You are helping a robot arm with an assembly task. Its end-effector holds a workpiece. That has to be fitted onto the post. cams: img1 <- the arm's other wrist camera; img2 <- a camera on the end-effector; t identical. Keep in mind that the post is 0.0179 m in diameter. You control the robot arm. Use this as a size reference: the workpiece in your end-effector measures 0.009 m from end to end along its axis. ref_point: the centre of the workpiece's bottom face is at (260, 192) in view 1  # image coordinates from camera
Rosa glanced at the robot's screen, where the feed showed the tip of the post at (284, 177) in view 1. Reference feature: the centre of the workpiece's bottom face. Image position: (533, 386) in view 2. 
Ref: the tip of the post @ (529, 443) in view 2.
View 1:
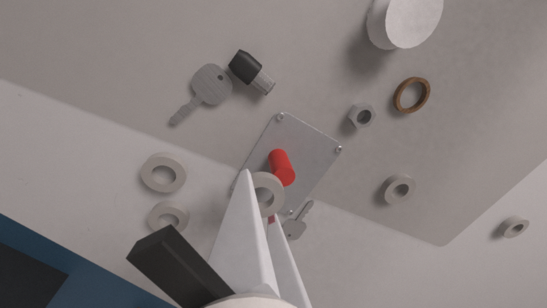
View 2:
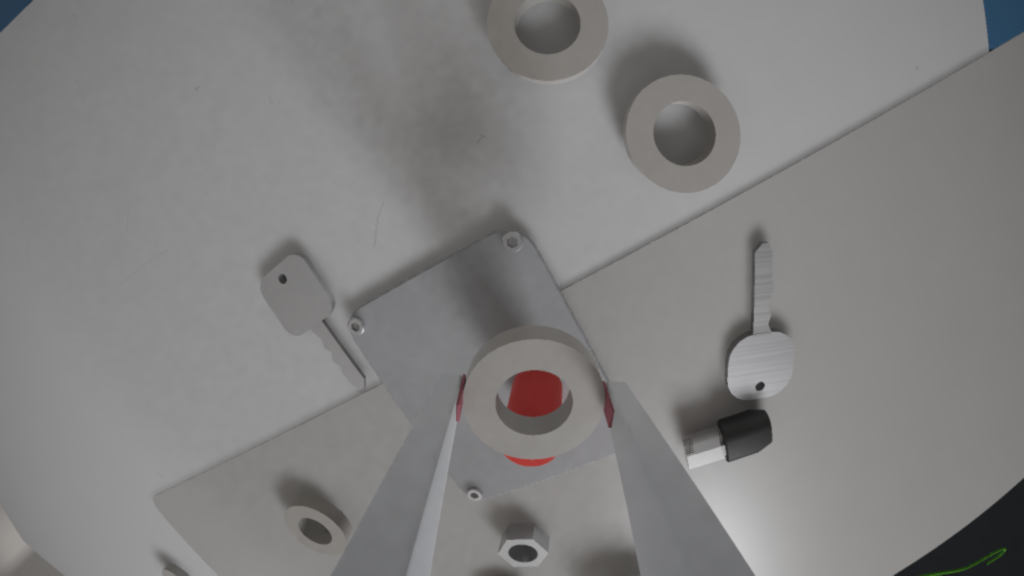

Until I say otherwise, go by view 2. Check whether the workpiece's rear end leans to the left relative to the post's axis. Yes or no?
No
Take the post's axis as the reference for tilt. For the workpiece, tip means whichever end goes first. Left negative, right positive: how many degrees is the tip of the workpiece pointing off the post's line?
-6°
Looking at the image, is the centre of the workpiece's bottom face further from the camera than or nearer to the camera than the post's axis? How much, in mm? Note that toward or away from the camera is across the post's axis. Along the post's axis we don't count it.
21 mm nearer
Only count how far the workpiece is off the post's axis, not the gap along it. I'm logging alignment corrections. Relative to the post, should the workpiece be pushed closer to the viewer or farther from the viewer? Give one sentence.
It should be pushed farther from the viewer.
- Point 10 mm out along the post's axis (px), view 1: (286, 184)
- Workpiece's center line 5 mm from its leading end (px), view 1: (260, 195)
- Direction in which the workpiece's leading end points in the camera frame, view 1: [-0.10, -0.38, 0.92]
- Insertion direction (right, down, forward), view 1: [-0.14, -0.46, 0.88]
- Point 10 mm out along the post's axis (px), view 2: (526, 464)
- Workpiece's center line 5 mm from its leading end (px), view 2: (533, 396)
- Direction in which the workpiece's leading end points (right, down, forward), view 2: [0.02, -0.30, 0.95]
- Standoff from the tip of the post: 3 mm
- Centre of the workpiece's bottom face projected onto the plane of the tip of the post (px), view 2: (534, 381)
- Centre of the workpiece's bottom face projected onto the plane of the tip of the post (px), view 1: (260, 189)
